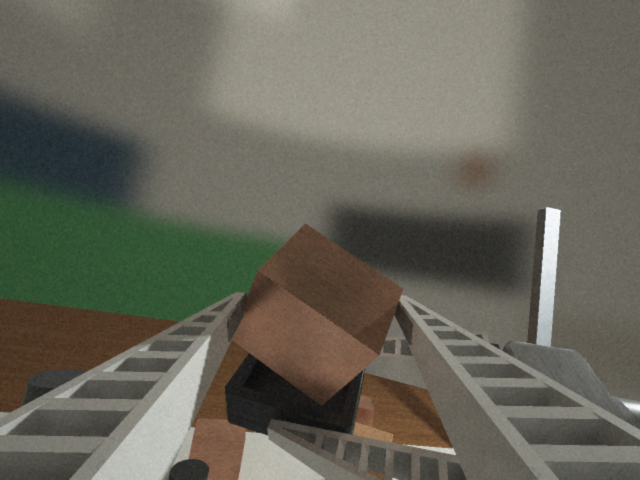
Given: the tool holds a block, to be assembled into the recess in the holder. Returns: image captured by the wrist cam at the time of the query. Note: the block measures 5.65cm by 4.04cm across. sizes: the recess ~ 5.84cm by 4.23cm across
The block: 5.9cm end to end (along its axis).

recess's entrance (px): (301, 370)
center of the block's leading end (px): (294, 342)
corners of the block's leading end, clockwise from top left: (272, 290), (350, 344), (321, 406), (230, 339)
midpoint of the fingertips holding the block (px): (320, 302)
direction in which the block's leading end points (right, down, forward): [-0.37, 0.67, 0.65]
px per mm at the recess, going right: 1.7
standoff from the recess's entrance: 21.5 mm
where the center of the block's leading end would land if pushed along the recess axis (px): (293, 371)
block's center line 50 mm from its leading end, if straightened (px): (296, 261)
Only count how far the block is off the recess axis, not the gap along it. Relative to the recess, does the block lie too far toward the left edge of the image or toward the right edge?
It lies too far toward the left edge.
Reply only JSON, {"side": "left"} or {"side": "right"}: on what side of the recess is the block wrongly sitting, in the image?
{"side": "left"}
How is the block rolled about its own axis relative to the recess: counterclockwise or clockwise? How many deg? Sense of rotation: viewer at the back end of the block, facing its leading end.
clockwise, 7°
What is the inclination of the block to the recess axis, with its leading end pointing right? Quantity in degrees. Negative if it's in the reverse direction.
-18
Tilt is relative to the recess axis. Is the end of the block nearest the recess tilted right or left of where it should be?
left
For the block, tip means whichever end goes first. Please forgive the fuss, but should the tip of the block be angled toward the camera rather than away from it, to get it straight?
Yes
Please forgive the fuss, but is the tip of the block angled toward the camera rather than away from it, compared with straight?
No
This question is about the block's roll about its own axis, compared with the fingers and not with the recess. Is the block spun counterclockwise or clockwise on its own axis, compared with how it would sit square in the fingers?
clockwise
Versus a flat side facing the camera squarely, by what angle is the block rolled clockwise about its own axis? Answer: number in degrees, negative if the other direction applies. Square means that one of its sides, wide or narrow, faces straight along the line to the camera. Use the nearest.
-1
